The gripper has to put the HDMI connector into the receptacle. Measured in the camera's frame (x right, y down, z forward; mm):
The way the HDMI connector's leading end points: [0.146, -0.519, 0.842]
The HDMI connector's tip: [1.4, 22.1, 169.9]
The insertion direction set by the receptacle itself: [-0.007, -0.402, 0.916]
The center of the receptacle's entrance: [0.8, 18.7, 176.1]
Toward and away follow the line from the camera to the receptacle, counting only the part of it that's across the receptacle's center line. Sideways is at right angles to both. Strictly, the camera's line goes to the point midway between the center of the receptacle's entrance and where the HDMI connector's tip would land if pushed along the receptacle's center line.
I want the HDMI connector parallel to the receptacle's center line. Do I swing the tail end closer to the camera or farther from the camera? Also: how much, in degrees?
closer, 8°

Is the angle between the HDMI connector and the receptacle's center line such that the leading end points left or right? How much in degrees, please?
right, 9°

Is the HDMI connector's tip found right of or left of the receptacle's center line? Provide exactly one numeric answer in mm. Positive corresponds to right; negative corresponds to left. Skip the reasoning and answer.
0.6

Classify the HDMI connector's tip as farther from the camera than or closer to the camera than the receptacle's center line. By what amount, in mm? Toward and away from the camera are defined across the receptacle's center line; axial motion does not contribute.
farther, 0.6 mm
